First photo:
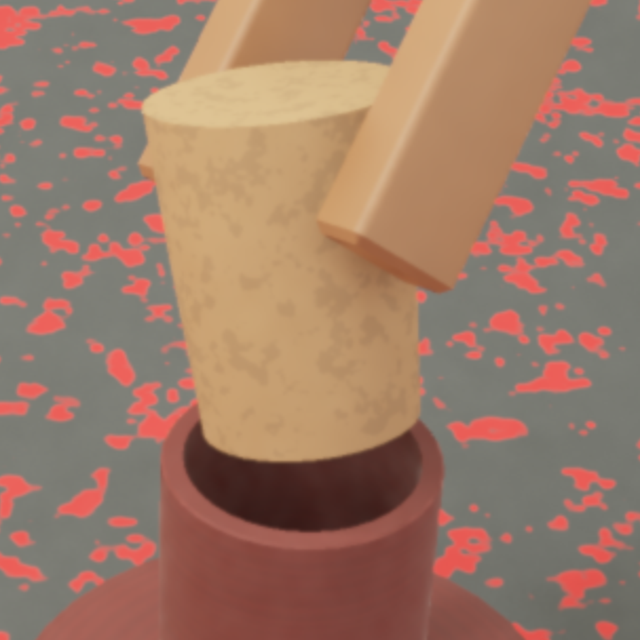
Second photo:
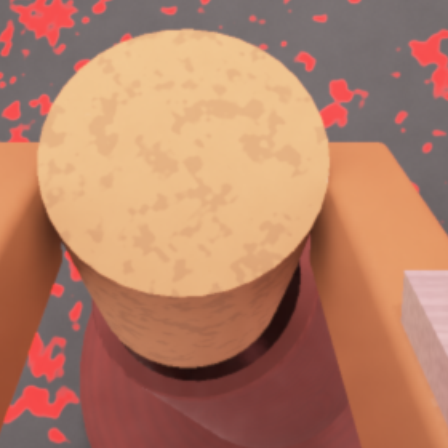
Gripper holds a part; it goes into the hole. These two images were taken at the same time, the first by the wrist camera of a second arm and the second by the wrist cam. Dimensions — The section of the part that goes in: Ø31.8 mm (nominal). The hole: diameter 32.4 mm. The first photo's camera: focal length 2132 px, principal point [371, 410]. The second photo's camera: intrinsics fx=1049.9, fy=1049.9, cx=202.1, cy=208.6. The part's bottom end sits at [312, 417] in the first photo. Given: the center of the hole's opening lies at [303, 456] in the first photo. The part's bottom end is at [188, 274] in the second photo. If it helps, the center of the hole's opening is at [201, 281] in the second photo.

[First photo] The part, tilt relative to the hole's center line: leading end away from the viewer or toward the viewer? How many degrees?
Toward, 14°
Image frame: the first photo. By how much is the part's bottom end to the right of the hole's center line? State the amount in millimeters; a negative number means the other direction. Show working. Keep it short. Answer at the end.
Leading end at [312, 417], hole at [303, 456]
Gap along the axis ≈ 6.4 mm
Pushed straight in, it lands at [309, 455]
Its miss has a component of 6.5 px to the right
Scale that way ≈ 7.41 px/mm
Offset = 6.5 / 7.41 = 0.9 mm
=> +0.9
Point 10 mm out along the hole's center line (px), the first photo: [306, 396]
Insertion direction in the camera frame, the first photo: [-0.06, 0.81, 0.59]
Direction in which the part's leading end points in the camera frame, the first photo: [0.09, 0.93, 0.37]
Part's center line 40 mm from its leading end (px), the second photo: [184, 171]
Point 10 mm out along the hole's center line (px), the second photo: [182, 261]
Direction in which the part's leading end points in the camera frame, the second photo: [0.00, 0.36, 0.93]
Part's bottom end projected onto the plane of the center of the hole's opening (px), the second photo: [200, 286]
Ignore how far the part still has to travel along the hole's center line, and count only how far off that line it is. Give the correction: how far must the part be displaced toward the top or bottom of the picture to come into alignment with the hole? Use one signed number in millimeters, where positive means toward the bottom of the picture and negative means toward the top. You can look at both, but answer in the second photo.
-0.9 mm
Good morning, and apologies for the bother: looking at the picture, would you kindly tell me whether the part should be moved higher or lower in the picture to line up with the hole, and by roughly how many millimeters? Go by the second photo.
Higher, by 0.9 mm
